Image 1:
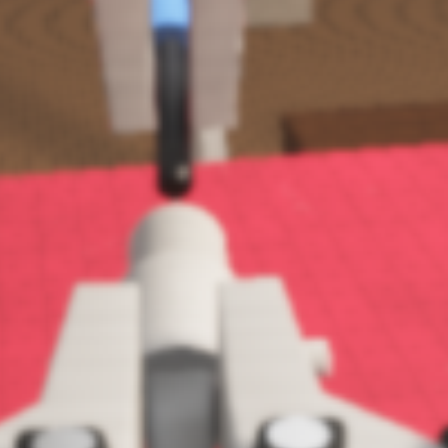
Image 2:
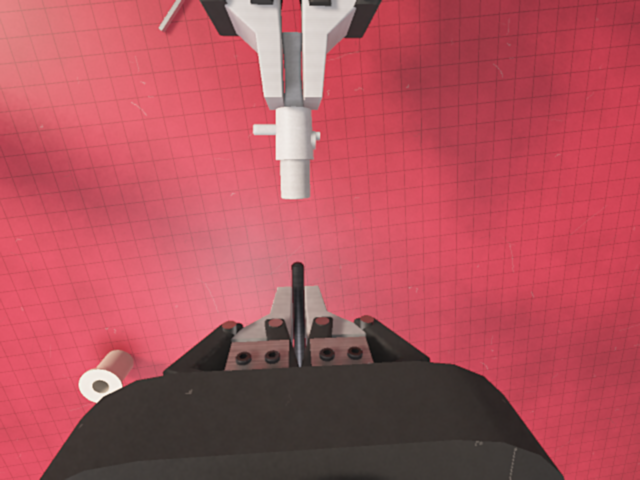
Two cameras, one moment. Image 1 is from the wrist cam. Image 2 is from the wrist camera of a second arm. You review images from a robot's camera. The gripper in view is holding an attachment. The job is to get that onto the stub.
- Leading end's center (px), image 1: (176, 246)
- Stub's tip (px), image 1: (174, 186)
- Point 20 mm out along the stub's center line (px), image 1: (176, 256)
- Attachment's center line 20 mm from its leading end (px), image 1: (178, 335)
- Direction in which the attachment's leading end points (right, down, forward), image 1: [-0.07, -0.37, 0.93]
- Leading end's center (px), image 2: (296, 197)
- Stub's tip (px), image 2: (297, 262)
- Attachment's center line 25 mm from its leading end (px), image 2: (294, 131)
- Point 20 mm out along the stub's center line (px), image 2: (296, 215)
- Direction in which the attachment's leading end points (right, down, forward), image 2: [0.01, 0.98, 0.20]
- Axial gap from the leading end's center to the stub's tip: 28 mm
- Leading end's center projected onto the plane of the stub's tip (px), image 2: (297, 266)
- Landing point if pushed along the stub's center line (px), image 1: (173, 150)

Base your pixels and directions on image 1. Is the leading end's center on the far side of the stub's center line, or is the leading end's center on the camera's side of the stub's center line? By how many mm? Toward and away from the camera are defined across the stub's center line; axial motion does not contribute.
5 mm to the camera's side

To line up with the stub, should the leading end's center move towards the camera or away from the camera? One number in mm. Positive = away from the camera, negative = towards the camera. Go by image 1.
+5

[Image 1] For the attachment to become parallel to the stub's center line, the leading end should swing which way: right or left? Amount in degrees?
0.0°
